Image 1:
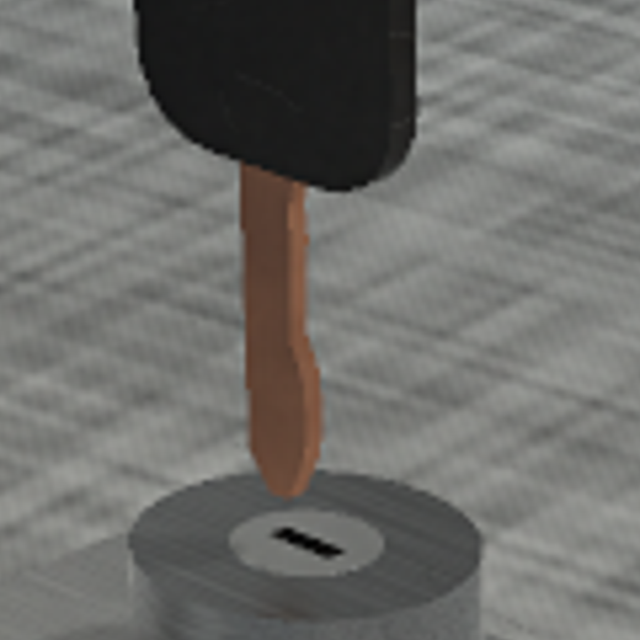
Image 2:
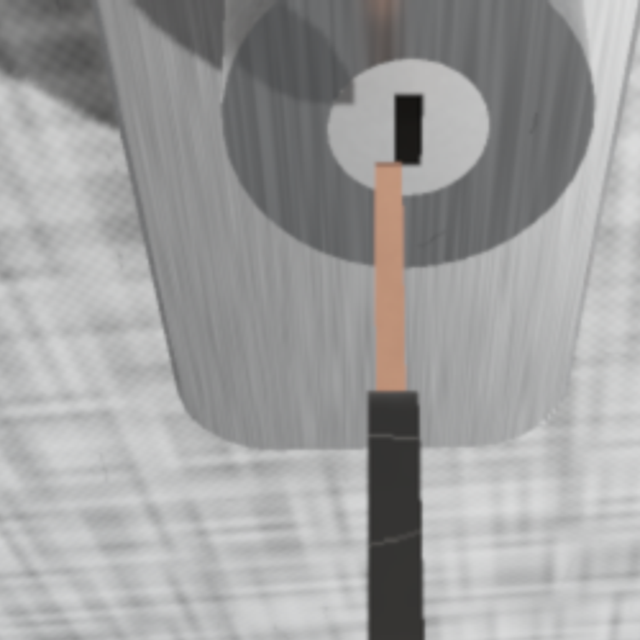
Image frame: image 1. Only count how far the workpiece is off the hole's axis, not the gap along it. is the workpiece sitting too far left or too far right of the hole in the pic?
too far left
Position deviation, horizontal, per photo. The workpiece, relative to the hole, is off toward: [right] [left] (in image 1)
Left
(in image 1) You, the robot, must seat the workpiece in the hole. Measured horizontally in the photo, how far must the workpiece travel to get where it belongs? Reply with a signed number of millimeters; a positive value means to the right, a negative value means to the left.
+1.5 mm
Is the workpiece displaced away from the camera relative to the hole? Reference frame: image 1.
No
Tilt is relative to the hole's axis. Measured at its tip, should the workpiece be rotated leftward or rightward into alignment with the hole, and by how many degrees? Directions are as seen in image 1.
Leftward, 2°
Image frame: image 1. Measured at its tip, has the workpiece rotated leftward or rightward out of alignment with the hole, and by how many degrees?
Rightward, 2°
